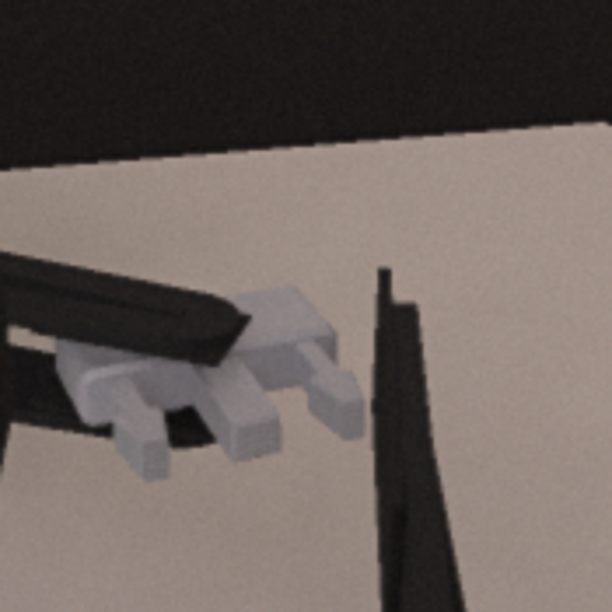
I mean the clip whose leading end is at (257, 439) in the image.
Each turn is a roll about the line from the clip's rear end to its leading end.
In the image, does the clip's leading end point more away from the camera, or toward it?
Toward
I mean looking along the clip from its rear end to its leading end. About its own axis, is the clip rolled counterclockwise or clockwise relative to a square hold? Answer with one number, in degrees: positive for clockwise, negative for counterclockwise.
5
